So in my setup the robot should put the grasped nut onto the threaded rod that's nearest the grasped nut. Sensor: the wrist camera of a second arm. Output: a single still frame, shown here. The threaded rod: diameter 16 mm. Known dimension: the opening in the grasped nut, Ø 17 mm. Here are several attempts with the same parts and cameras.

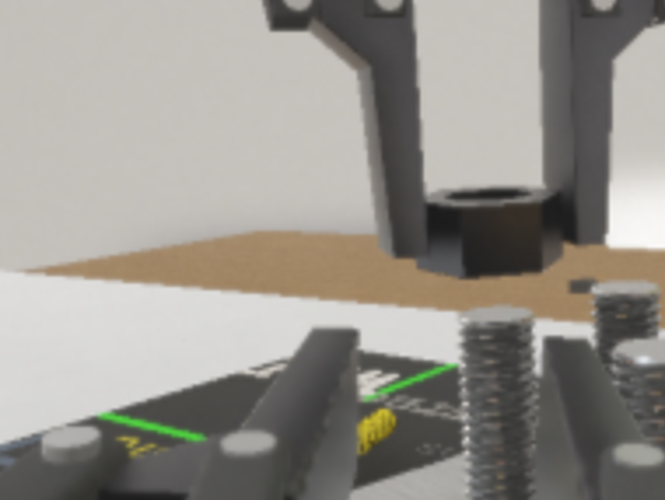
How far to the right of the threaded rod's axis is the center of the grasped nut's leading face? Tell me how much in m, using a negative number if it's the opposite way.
-0.001
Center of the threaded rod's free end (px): (496, 314)

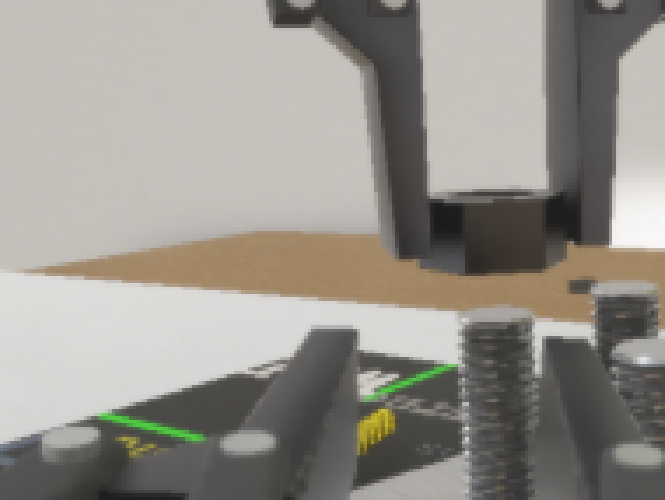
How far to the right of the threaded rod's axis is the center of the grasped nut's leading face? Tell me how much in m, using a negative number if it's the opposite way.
0.000
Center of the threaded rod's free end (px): (496, 314)
